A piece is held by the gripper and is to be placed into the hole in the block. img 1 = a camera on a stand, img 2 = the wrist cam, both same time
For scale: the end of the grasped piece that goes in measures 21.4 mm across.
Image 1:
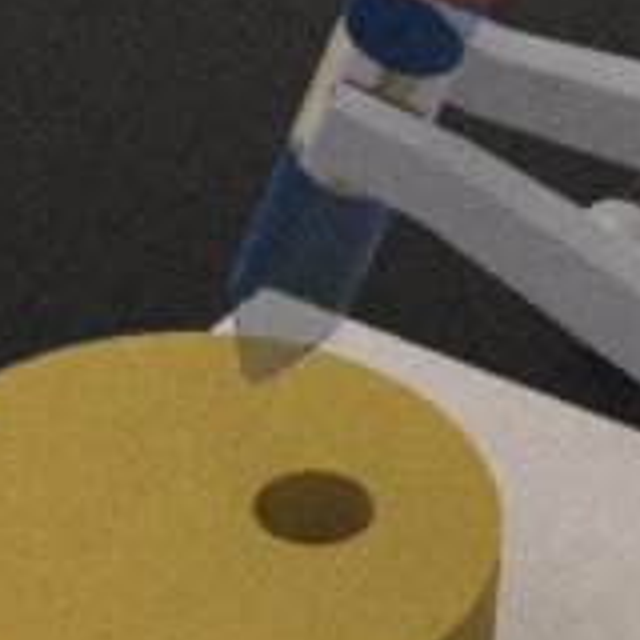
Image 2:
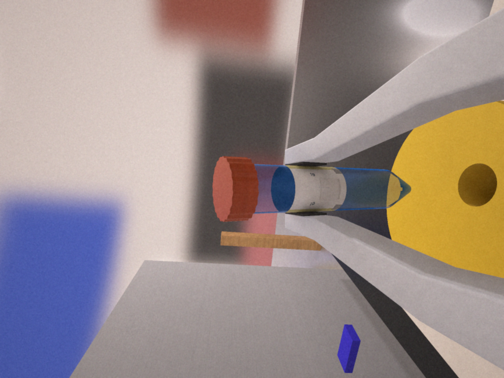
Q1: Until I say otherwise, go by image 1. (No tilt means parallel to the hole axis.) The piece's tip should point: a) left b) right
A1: b
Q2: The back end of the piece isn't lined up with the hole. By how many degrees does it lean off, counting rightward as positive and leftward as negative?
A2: +17°
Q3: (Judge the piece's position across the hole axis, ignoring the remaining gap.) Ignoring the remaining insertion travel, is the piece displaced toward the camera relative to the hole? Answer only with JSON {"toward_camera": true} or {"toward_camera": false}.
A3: {"toward_camera": true}
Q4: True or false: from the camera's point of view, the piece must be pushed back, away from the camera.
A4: True
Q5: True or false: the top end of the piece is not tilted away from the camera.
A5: True
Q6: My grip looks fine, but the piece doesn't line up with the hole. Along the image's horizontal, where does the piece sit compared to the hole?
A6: To the left of it.
